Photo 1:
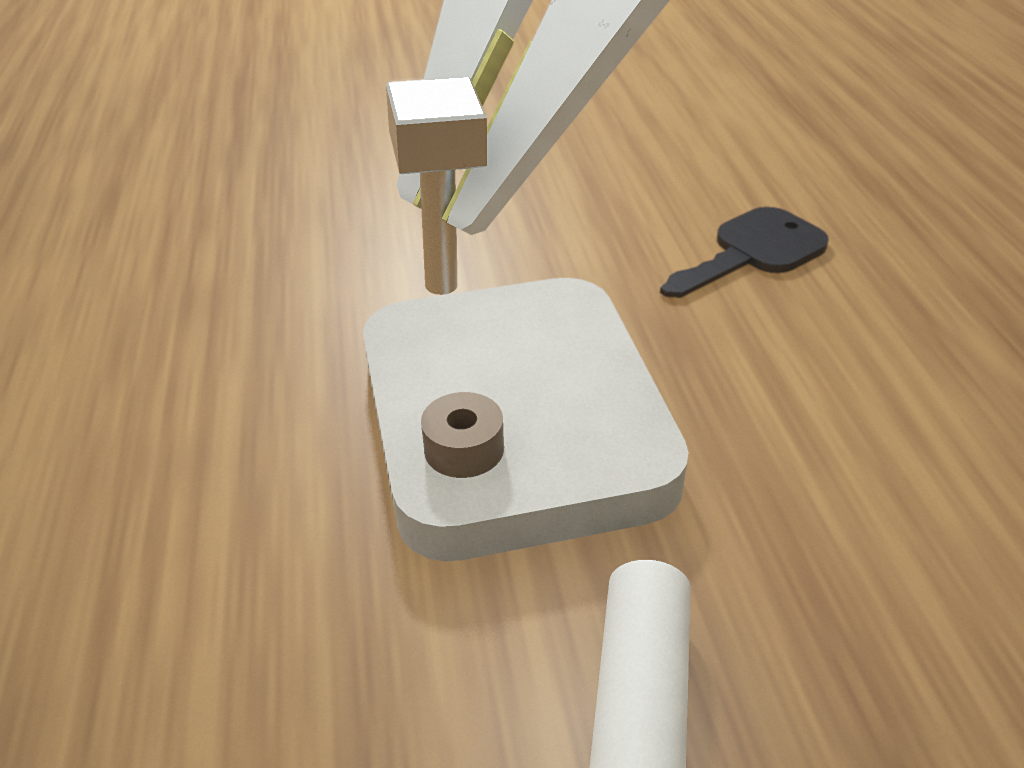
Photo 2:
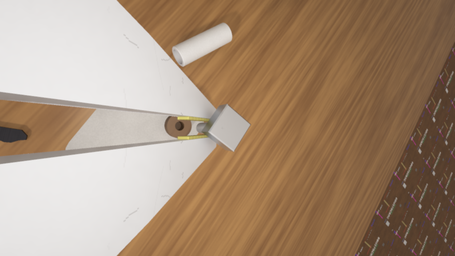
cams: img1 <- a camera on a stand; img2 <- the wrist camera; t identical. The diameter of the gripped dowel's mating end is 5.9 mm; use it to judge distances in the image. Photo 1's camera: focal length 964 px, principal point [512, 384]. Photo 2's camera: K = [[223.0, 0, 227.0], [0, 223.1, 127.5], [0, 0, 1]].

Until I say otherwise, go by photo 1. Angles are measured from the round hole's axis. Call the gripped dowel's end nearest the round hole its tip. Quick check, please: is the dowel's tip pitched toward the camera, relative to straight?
No
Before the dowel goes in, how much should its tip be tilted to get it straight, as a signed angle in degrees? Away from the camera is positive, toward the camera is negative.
-2°
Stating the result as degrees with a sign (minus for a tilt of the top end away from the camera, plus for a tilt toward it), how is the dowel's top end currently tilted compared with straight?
+2°
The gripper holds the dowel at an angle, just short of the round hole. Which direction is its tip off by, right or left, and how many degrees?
Left, 2 degrees
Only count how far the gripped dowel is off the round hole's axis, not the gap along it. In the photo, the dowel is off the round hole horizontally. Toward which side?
The left side
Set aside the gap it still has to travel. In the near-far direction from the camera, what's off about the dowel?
It's too near the camera.
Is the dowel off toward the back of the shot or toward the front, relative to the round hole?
Toward the front
